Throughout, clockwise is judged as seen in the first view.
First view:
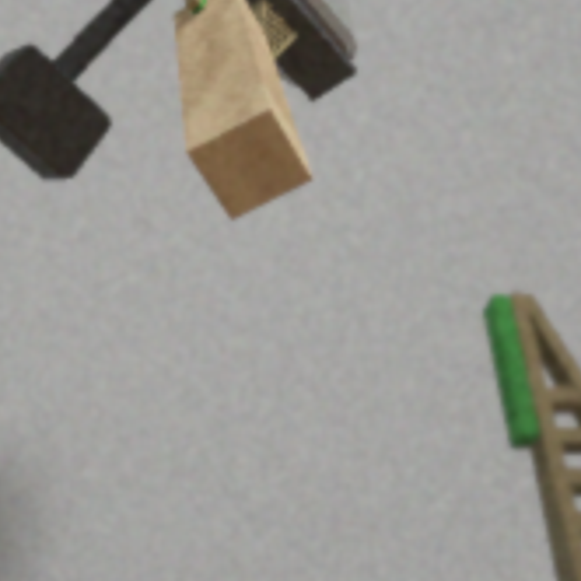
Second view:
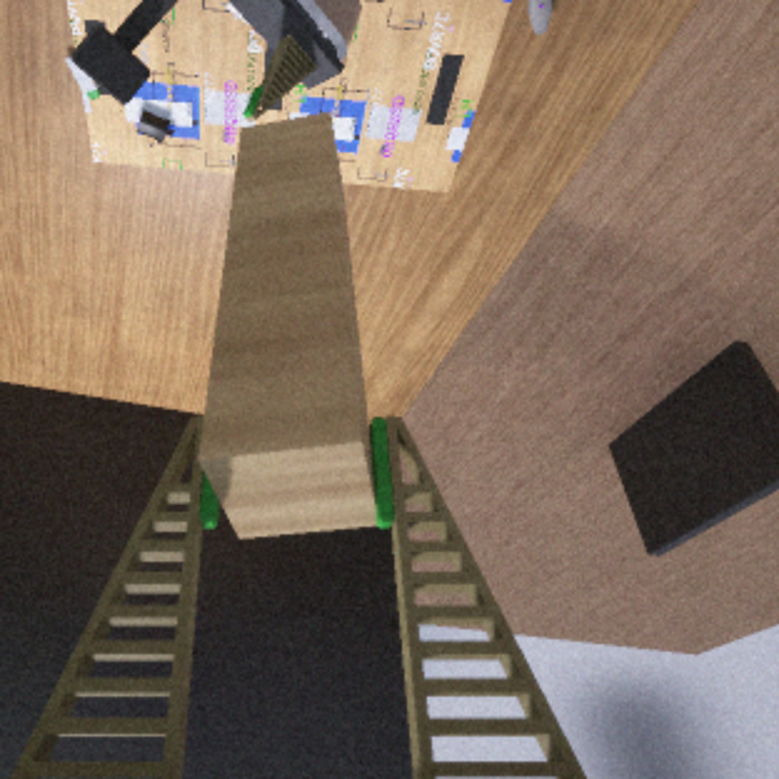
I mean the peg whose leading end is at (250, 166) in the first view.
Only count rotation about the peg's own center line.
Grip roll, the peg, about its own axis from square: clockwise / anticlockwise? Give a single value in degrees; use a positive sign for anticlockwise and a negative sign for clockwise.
-11
